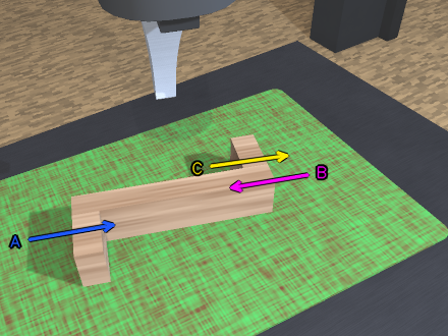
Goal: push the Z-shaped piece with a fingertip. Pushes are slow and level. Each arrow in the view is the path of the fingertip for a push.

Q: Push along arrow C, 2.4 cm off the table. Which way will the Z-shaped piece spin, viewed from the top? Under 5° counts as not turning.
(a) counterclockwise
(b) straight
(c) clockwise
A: c
